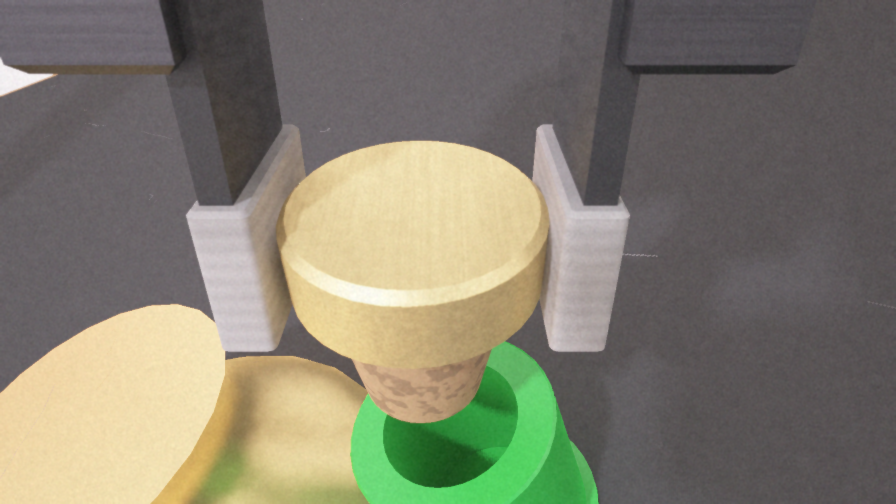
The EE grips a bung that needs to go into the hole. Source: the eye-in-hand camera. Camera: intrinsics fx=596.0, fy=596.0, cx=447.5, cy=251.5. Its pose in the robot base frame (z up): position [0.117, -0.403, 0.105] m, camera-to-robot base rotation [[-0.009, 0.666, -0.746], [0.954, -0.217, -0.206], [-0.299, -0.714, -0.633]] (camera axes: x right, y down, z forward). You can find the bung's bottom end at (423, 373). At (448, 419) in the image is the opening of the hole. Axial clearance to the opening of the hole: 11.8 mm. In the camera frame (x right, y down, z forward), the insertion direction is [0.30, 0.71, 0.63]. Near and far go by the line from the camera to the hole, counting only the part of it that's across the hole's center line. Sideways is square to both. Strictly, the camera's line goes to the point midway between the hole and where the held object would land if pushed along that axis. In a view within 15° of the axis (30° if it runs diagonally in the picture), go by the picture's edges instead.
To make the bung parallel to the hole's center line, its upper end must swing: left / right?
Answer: Left
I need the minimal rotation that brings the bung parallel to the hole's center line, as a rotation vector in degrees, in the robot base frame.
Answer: [17, 2, 0]
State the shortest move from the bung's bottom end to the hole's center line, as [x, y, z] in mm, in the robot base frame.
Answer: [0.0, 0.0, 0.0]
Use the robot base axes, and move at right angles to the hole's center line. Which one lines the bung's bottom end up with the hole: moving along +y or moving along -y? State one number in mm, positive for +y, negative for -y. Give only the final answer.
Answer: 0.0
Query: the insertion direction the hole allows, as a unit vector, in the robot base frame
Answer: [0.00, 0.00, -1.00]
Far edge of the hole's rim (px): (422, 372)
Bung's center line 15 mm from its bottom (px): (418, 295)
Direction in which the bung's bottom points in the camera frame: [0.01, 0.77, 0.64]
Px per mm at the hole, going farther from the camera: 5.5
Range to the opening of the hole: 9.4 cm
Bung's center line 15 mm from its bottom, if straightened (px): (383, 302)
